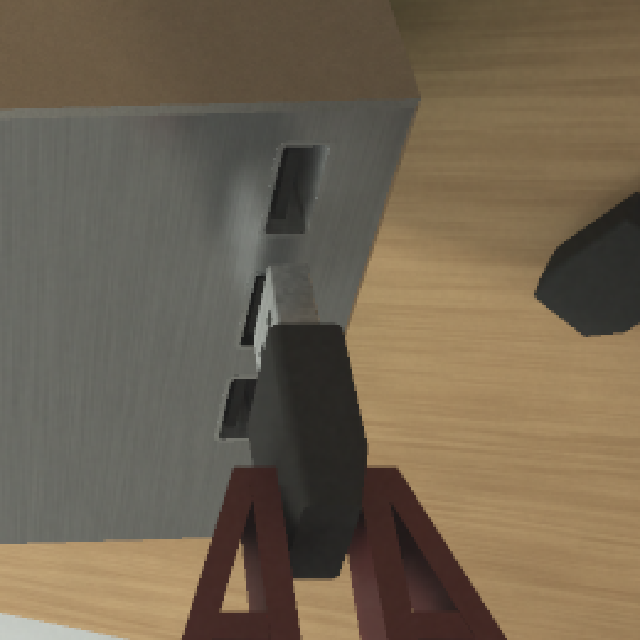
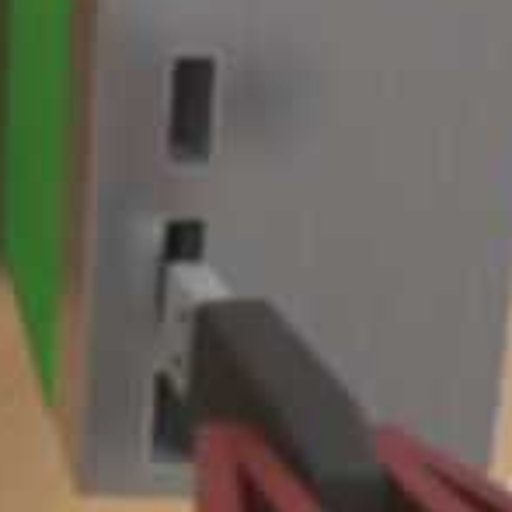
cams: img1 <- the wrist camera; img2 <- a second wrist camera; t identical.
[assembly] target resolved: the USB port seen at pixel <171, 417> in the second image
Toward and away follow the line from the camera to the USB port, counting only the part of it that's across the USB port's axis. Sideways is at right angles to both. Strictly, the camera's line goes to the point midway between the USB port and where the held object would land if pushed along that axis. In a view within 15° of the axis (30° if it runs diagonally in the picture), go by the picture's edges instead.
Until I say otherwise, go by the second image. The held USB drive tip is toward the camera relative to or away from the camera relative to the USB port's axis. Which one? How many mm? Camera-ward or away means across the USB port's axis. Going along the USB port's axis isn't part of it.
Toward, 12.7 mm
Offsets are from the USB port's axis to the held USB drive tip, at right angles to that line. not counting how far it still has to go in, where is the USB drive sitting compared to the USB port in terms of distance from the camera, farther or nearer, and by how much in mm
nearer, 12.7 mm
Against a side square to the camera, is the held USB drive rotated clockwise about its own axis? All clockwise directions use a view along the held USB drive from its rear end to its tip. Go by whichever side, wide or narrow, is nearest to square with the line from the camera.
Yes
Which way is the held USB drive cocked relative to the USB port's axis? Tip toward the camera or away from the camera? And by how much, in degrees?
Toward, 5°
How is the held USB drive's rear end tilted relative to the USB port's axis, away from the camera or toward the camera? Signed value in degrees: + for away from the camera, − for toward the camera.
5
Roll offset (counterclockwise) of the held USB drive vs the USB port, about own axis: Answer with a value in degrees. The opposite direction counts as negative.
0
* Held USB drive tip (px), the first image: (279, 302)
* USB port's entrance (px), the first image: (295, 191)
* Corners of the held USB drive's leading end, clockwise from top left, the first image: (268, 262), (308, 263), (290, 340), (252, 340)
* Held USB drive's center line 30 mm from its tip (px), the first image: (314, 504)
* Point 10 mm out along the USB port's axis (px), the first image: (311, 257)
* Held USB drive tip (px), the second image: (182, 312)
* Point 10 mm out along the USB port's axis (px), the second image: (198, 469)
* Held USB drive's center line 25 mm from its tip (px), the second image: (281, 458)
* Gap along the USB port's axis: 2.6 mm
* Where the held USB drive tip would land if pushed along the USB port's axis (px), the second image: (175, 302)
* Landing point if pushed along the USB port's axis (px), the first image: (276, 286)
